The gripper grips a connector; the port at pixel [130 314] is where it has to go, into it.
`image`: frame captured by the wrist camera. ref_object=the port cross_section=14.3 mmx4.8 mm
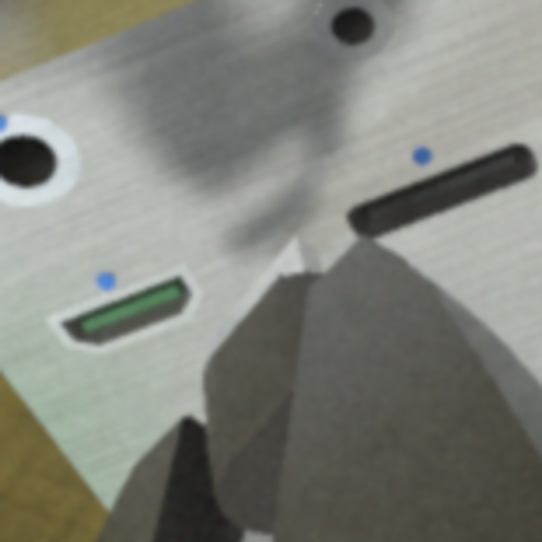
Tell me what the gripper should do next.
Swing the connector's back end 5 degrees to the left and 11 degrees away from the viewer, pivoting on its tip. Turn it 25 degrees clockwise, as seen from its back end. Shift the connector 14.2 mm to the left and 8.3 mm away from the viewer. Then push it straight in.
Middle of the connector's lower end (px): [269, 296]
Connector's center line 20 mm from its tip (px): [289, 407]
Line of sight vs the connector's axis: 30 degrees
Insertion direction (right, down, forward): [-0.06, -0.48, 0.87]
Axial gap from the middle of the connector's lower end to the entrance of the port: 5.9 mm
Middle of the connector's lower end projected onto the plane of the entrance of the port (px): [270, 259]
